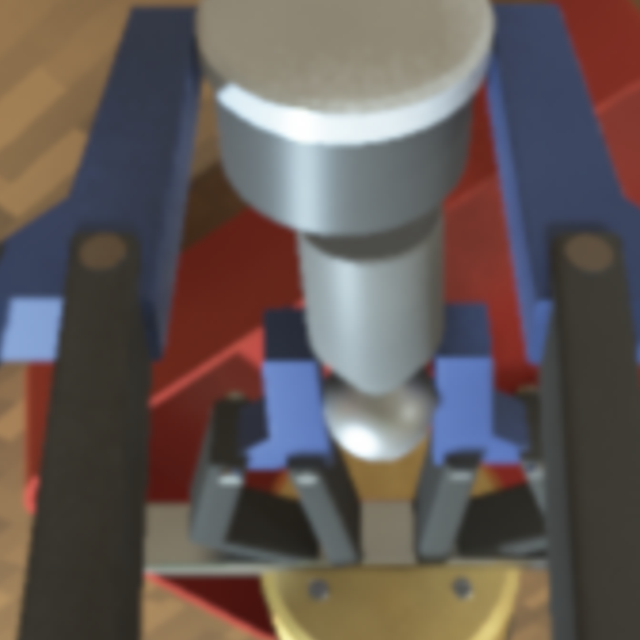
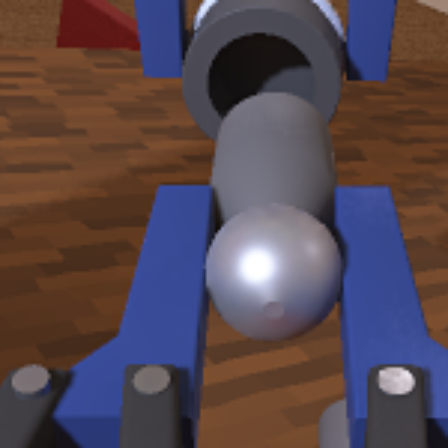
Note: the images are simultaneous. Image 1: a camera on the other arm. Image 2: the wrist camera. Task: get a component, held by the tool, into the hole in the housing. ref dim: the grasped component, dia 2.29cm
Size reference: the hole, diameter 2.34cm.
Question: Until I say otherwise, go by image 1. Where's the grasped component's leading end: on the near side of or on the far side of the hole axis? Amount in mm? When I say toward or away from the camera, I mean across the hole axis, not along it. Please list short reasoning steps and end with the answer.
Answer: Image 1: leading end at (369, 206), hole at (344, 141)
Image 2: leading end at (274, 146), hole at (261, 85)
Let g be the gap along the axis, d the offset away from image 1's camera, and s the offset to the right in image 1
s ≈ 3.8 mm
In image 1 it looks 9.9 mm out along the axis: 0.71 g - 0.7 d + 0.01 s = 9.9
In image 2 it looks 11.3 mm out along the axis: 0.37 g + 0.91 d - 0.17 s = 11.3
Solving: g = 19.2 mm, d = 5.3 mm
So: Far side, 5.3 mm
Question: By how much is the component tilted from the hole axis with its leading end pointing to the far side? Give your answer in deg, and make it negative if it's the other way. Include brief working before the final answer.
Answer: Leading end at (369, 206)
50 mm back along its center line: (379, 401)
If it were straight, that would be at (365, 390)
The difference has a component of 11.3 px to the near side
At about 4.79 px/mm, that's 11.3 / 4.79 = 2.4 mm
Its back end leans asin(2.4 / 50) = 3° that way, so its leading end points to the far side
So: 3
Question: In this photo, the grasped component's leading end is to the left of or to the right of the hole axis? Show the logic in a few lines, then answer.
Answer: Leading end at (369, 206), hole at (344, 141)
Gap along the axis ≈ 19.2 mm
Pushed straight in, it lands at (370, 116)
Its miss has a component of 26.6 px right
Scale that way ≈ 7.05 px/mm
Offset = 26.6 / 7.05 = 3.8 mm
So: Right
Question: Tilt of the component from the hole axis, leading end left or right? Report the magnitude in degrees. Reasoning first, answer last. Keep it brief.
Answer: Leading end at (369, 206)
50 mm back along its center line: (379, 401)
If it were straight, that would be at (365, 390)
The difference has a component of 13.6 px right
At about 5.48 px/mm, that's 13.6 / 5.48 = 2.5 mm
Its back end leans asin(2.5 / 50) = 3° that way, so its leading end points left
So: Left, 3°
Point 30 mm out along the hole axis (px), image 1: (344, 277)
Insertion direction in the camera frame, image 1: [-0.02, -0.76, -0.65]
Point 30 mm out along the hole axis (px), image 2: (250, 144)
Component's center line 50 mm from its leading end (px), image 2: (273, 274)
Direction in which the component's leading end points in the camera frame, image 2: [0.01, -0.45, 0.90]
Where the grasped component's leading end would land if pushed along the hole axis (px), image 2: (278, 108)
